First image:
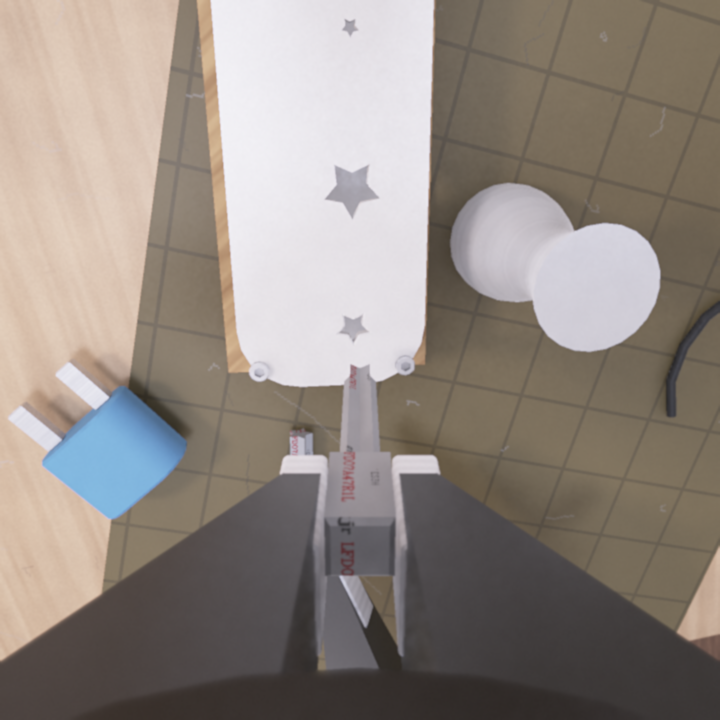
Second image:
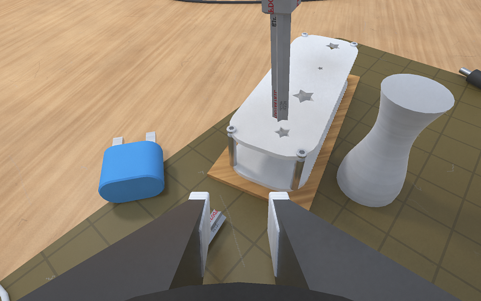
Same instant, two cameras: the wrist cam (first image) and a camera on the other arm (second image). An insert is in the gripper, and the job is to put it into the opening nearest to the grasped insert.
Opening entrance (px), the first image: (353, 328)
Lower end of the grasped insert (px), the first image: (359, 376)
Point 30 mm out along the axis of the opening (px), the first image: (364, 365)
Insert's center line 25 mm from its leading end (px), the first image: (359, 417)
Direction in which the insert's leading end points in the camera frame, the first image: [0.00, -0.35, 0.94]
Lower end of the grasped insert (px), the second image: (281, 116)
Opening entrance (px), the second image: (283, 132)
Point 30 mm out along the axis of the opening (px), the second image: (289, 87)
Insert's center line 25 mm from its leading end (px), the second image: (281, 71)
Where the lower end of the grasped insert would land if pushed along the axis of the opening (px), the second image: (277, 141)
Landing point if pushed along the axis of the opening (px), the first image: (354, 354)
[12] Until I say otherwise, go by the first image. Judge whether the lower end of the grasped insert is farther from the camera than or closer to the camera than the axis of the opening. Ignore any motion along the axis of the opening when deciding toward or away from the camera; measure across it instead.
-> Farther
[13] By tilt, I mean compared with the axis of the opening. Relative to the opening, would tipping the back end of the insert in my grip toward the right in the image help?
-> Yes
